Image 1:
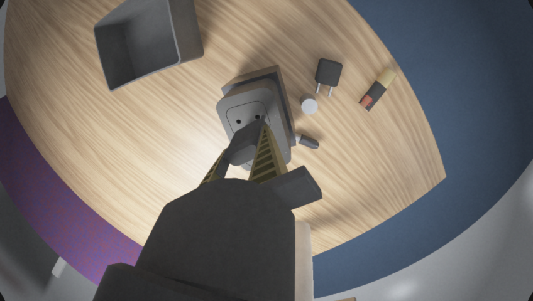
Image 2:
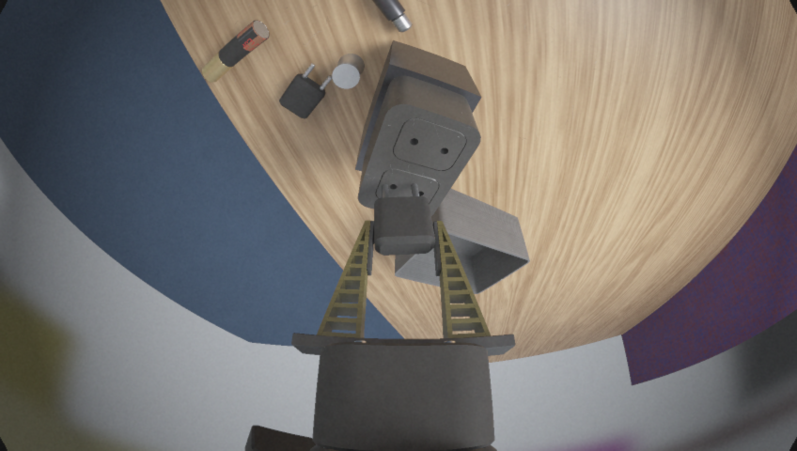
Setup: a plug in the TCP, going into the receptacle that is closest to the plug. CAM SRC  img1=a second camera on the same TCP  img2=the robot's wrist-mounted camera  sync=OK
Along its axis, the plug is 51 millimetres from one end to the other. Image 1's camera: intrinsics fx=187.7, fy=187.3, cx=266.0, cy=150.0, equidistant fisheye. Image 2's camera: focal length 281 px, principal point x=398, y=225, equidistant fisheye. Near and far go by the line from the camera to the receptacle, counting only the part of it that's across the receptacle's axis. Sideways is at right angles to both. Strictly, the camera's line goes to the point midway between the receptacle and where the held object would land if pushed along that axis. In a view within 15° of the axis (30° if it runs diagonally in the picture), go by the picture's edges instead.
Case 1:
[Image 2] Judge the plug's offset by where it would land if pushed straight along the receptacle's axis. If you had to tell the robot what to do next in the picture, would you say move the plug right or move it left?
I'd say move it right.
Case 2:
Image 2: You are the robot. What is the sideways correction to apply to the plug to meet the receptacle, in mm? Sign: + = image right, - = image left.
+4.9 mm
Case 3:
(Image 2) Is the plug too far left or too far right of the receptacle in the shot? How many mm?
Left, 4.9 mm
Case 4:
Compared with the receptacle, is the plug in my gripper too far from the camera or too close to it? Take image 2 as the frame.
It's too close to the camera.
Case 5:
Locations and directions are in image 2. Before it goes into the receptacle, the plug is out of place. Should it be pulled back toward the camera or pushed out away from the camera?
Pushed out
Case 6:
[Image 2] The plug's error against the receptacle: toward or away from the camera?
Toward
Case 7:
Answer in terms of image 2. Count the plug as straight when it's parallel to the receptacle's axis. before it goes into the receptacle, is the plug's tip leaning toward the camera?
no
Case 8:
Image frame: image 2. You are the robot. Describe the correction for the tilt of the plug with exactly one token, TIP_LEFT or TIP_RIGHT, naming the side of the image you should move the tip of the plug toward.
TIP_RIGHT
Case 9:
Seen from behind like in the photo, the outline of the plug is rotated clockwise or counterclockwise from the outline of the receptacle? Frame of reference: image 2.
counterclockwise
